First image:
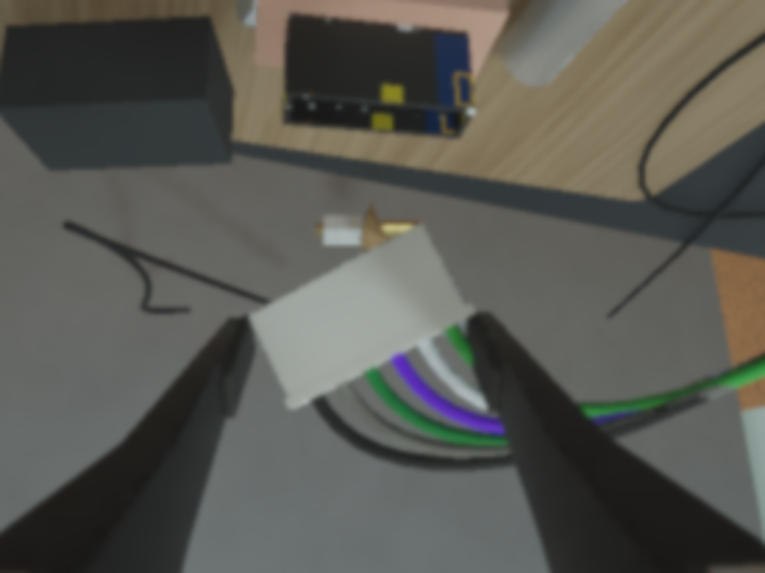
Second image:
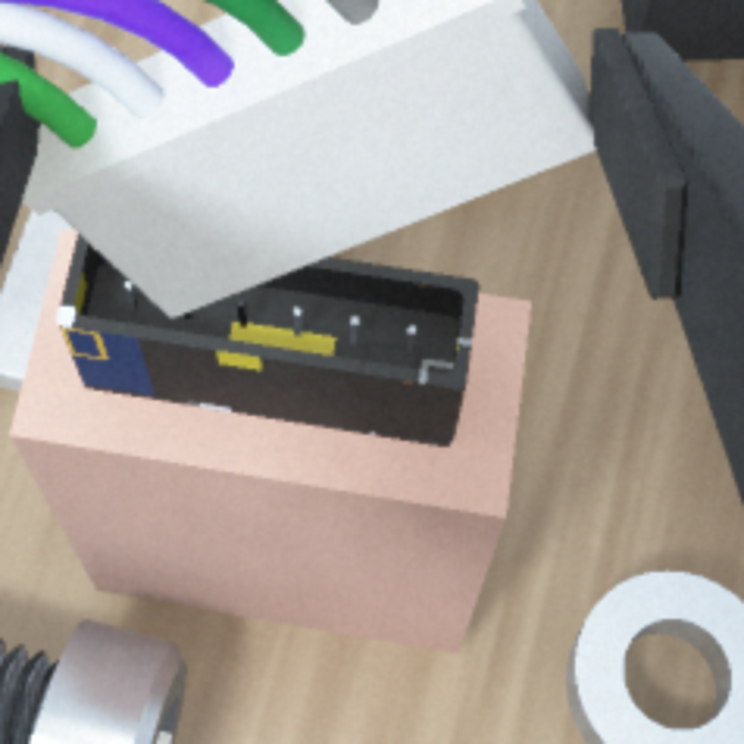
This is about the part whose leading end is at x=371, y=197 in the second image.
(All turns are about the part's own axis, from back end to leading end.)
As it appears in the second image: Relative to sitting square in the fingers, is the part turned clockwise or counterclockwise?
counterclockwise

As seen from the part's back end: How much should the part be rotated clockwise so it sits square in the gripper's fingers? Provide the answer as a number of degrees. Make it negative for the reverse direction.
+6

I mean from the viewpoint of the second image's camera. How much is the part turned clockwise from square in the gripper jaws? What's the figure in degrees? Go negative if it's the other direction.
-6

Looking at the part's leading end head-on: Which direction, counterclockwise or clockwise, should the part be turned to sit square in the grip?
counterclockwise
